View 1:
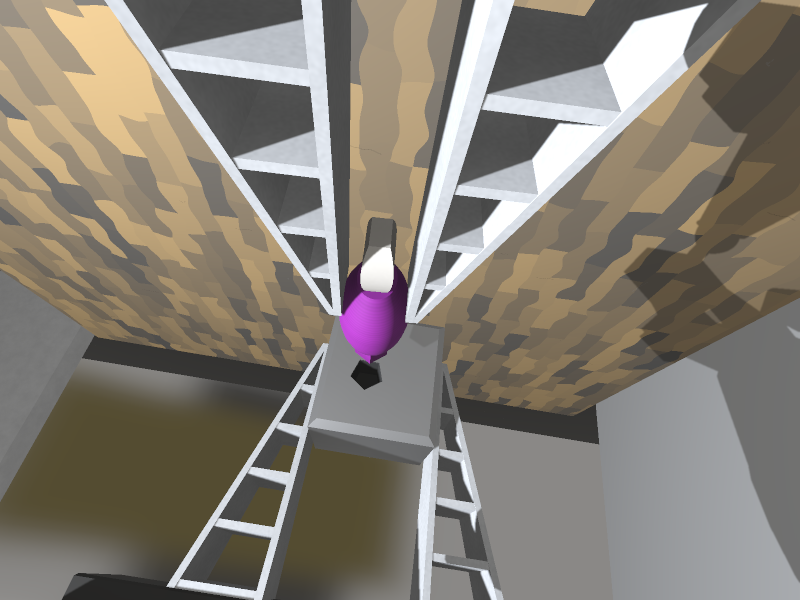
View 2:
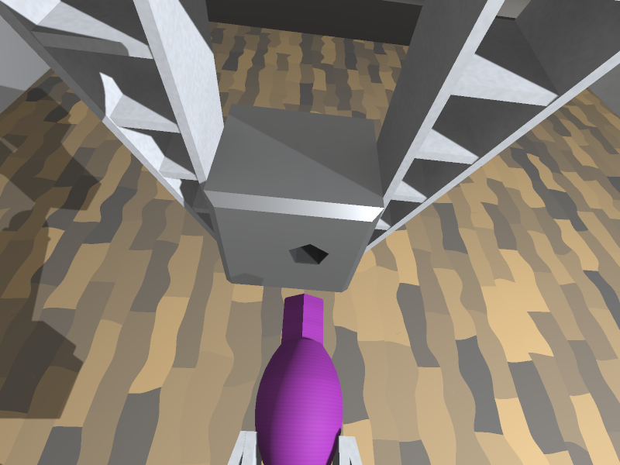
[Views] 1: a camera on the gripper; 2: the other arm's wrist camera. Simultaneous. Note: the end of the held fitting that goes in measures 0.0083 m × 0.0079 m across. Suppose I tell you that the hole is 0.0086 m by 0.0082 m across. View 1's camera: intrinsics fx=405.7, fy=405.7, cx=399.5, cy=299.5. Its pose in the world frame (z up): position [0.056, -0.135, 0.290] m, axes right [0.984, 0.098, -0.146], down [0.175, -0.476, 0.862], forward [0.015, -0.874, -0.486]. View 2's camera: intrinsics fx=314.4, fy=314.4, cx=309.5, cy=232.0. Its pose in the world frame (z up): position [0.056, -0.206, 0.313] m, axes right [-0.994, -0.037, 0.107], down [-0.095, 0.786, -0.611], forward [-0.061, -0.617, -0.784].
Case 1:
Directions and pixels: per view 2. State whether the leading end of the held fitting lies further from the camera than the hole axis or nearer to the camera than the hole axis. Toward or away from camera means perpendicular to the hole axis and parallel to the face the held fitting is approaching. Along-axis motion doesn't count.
further
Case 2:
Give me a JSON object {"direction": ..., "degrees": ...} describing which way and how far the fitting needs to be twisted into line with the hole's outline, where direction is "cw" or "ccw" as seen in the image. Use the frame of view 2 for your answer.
{"direction": "cw", "degrees": 5}
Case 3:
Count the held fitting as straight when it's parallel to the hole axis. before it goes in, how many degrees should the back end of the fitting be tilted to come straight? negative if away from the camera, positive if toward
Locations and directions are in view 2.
+4°
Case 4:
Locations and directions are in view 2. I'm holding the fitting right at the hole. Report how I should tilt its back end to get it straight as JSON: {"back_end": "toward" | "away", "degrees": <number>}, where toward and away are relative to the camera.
{"back_end": "toward", "degrees": 4}
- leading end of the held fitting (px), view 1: (371, 349)
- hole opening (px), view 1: (367, 373)
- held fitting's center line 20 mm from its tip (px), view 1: (374, 307)
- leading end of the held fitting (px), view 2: (304, 300)
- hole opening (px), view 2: (308, 255)
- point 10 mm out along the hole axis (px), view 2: (306, 296)
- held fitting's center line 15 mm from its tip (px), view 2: (300, 375)
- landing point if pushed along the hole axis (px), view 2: (306, 262)
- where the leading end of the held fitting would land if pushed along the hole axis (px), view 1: (369, 363)
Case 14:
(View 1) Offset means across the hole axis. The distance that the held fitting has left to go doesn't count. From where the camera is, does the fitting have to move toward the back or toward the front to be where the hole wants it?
front
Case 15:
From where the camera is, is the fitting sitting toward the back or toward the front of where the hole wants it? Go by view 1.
back
